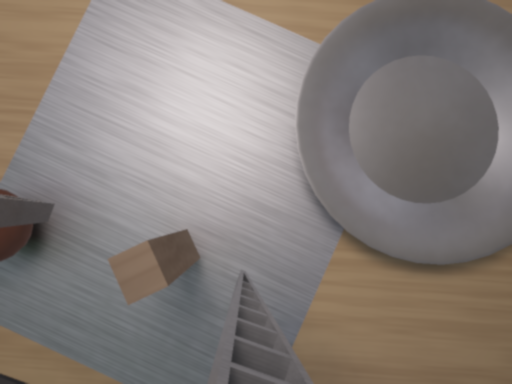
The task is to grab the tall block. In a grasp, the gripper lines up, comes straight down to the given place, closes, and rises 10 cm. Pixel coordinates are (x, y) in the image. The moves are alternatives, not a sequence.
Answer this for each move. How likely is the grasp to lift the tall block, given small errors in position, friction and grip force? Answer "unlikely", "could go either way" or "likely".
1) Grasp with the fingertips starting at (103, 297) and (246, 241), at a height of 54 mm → likely
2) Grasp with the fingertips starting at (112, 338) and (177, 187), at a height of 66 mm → could go either way
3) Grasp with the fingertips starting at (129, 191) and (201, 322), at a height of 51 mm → likely
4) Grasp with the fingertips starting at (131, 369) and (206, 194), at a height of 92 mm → unlikely
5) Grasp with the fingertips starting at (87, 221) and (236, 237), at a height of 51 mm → unlikely
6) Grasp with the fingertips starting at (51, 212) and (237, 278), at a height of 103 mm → unlikely
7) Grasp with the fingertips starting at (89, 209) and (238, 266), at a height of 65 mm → unlikely
